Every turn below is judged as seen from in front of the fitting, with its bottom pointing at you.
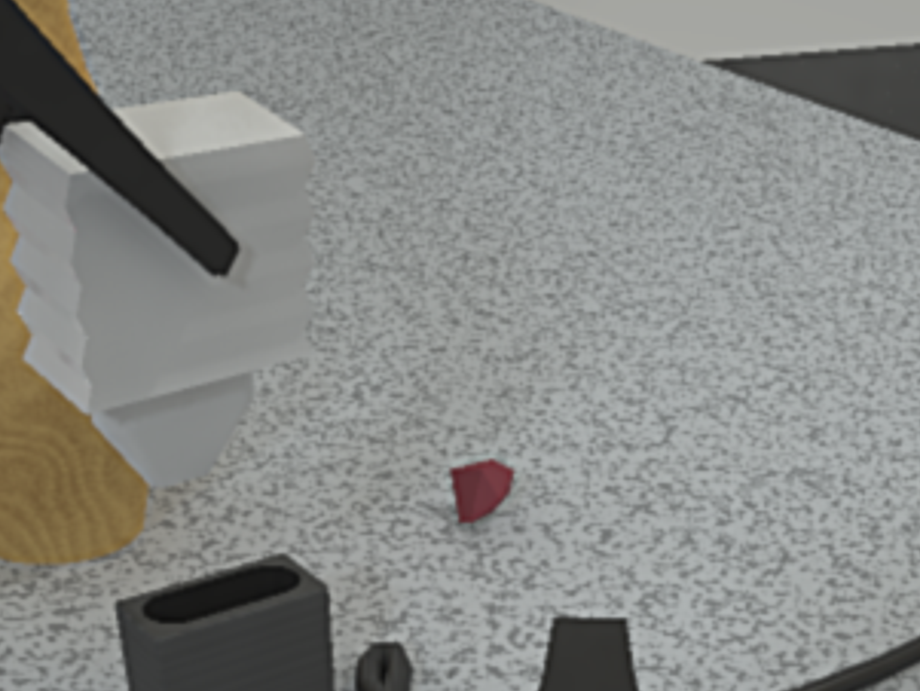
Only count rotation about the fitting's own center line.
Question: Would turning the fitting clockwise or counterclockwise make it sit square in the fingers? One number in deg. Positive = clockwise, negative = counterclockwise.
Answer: 11

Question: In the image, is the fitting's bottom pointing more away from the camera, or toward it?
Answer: Away

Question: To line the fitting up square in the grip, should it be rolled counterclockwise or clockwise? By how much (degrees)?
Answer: 11° clockwise
